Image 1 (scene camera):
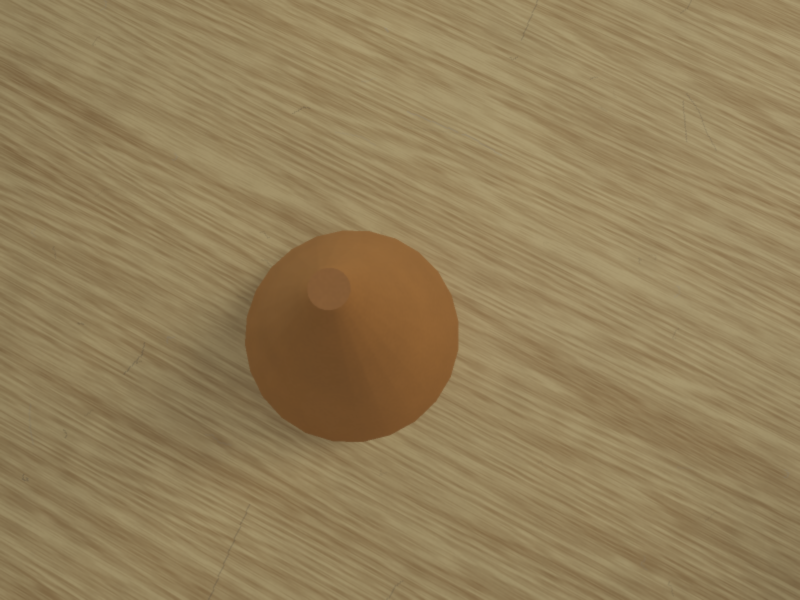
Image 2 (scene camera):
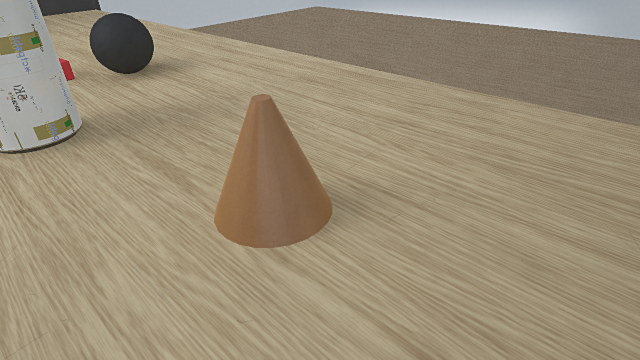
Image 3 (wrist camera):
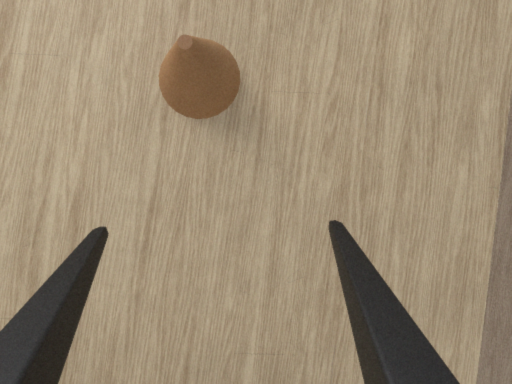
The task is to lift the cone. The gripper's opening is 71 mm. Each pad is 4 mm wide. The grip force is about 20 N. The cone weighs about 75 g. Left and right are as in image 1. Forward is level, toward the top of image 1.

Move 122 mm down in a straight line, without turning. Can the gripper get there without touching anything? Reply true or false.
true
